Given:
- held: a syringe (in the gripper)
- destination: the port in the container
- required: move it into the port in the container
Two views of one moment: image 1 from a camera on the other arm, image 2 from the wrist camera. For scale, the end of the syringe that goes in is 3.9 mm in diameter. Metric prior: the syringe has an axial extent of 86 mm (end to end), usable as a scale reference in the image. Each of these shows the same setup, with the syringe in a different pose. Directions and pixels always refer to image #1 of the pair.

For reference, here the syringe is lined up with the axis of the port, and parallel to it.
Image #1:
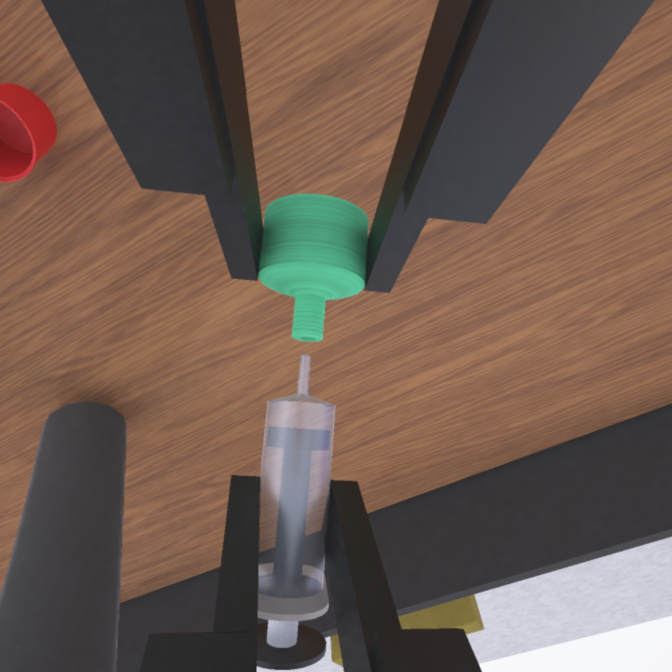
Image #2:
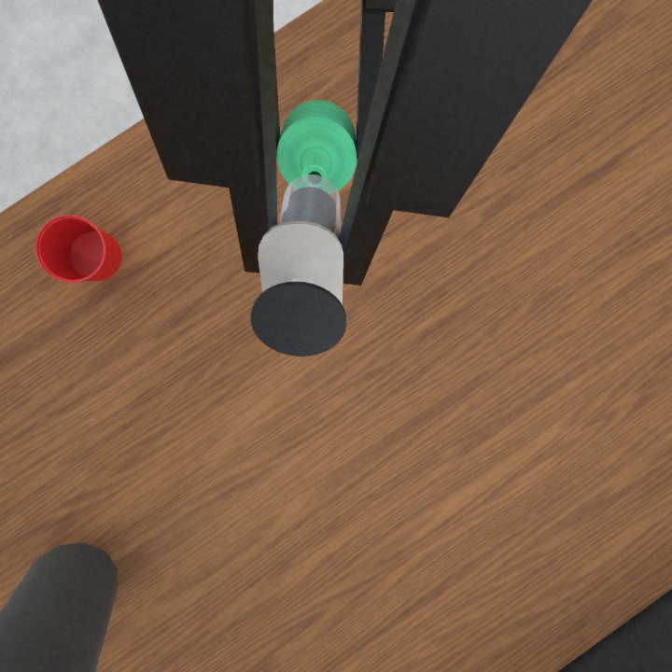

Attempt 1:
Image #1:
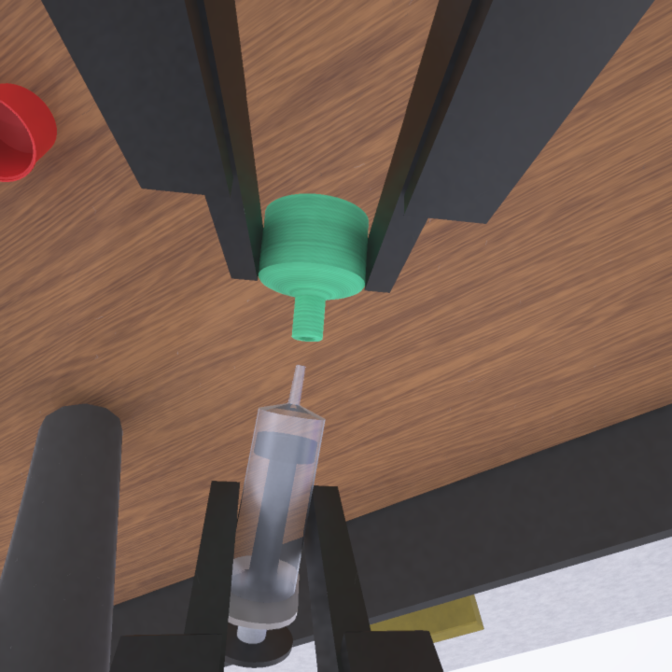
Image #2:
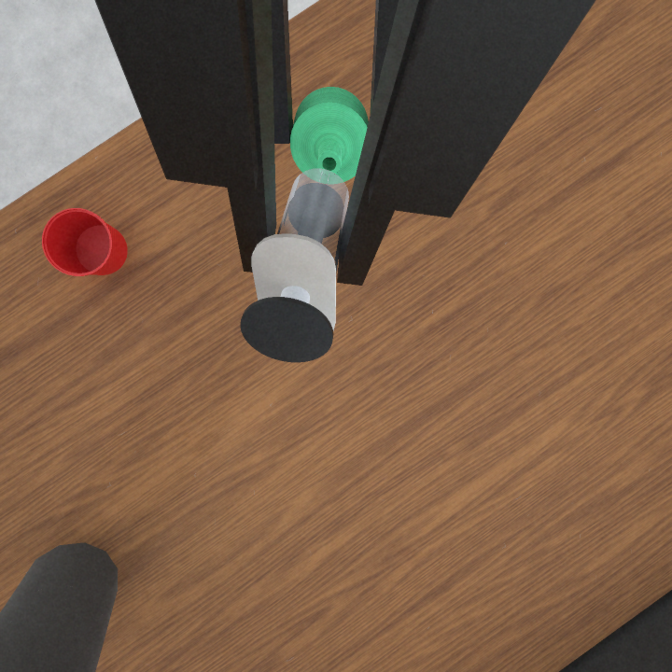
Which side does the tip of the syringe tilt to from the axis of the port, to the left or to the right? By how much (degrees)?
Right, 6°
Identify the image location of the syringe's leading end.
(301, 365)

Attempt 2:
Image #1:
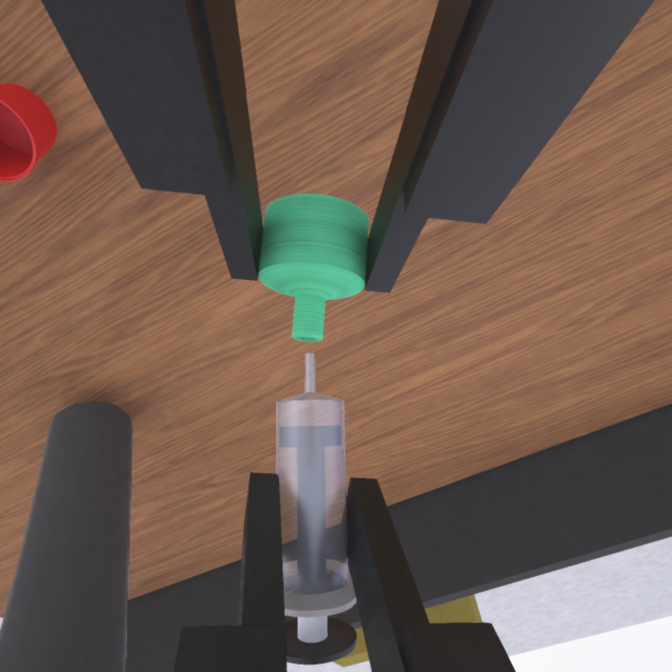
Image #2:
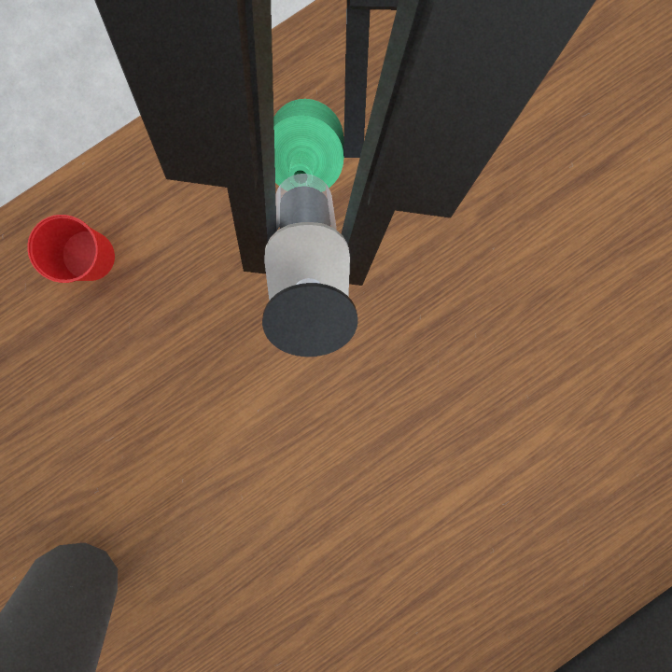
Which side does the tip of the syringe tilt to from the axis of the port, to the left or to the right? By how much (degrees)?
Left, 5°
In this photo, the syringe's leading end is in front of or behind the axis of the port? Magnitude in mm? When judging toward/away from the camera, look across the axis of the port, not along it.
Behind, 0.2 mm
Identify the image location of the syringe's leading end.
(309, 353)
